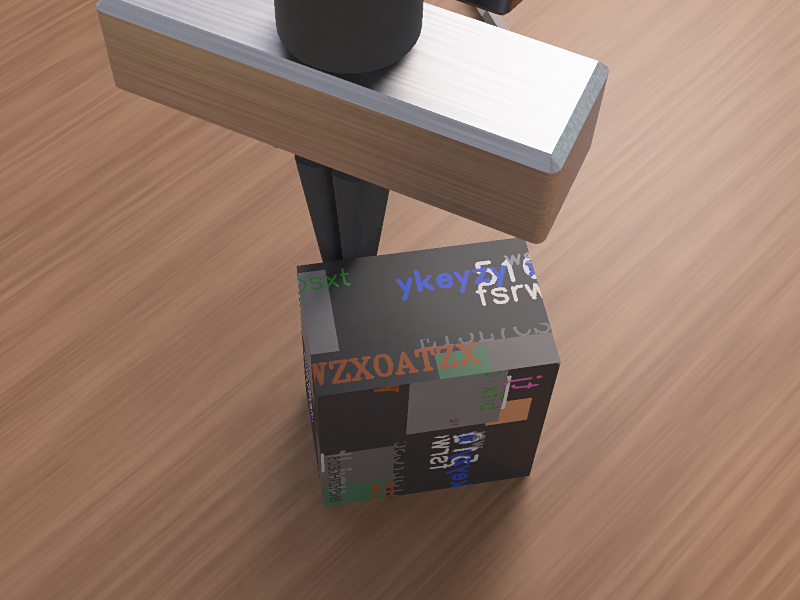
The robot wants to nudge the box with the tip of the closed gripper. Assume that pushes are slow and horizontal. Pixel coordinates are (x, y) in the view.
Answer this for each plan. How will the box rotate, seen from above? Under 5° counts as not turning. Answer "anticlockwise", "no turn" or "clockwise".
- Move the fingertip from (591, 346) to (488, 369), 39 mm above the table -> no turn
